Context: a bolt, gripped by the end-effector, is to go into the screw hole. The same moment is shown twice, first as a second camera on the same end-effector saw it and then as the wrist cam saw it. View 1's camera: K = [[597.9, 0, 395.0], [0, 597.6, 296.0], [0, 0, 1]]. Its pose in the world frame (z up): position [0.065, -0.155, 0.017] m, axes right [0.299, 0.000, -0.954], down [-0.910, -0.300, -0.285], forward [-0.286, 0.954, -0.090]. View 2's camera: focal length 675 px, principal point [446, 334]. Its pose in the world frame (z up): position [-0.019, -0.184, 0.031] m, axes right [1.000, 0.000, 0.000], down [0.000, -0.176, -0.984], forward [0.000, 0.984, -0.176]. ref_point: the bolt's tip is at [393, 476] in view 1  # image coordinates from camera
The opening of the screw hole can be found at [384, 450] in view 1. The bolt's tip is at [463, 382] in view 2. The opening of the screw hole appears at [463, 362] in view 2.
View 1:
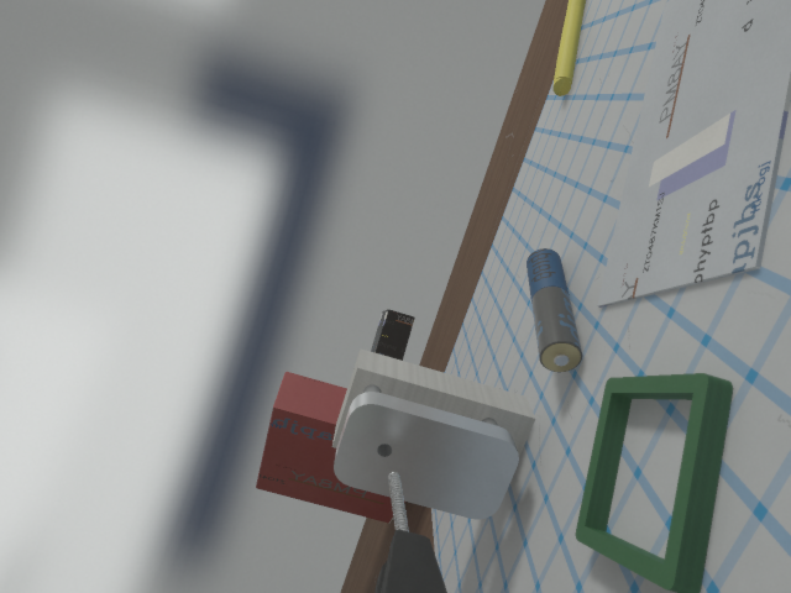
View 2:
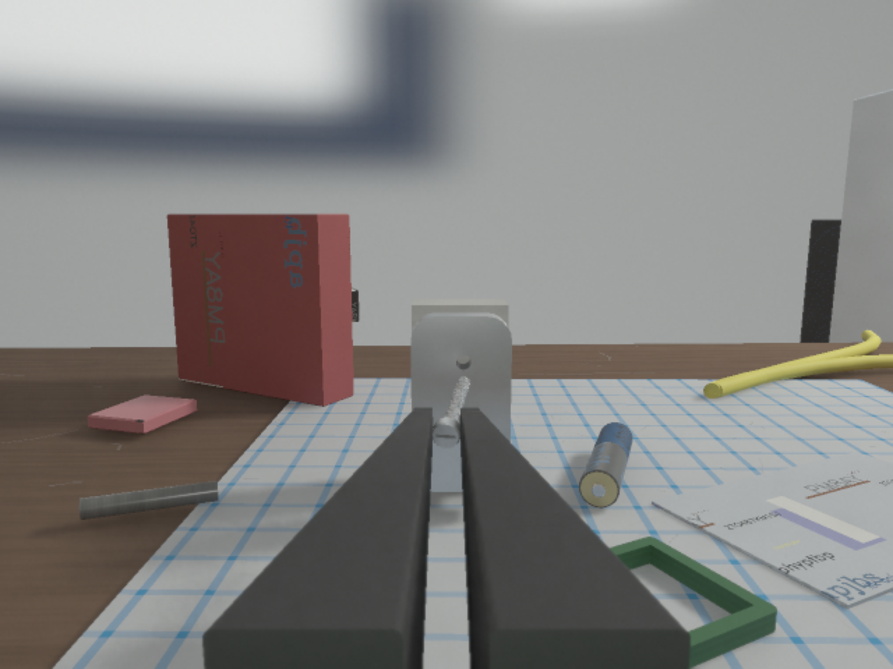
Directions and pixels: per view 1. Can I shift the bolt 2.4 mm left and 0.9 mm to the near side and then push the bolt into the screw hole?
No. Tilt the bolt's tail end 7° left and 12° to the near side, pivoting on its tip. Then make that move, and push it straight in.
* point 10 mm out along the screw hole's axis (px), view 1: [384, 473]
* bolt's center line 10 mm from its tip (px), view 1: [398, 509]
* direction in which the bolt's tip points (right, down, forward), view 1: [-0.11, -0.49, 0.87]
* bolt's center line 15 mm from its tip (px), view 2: [454, 410]
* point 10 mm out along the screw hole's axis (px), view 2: [464, 371]
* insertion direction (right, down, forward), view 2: [0.00, -0.18, 0.98]
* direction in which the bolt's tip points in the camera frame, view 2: [0.16, -0.34, 0.93]
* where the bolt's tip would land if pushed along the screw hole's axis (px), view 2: [462, 372]
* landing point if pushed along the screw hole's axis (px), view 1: [394, 453]
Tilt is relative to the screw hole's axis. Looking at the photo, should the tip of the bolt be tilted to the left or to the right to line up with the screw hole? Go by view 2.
To the left.
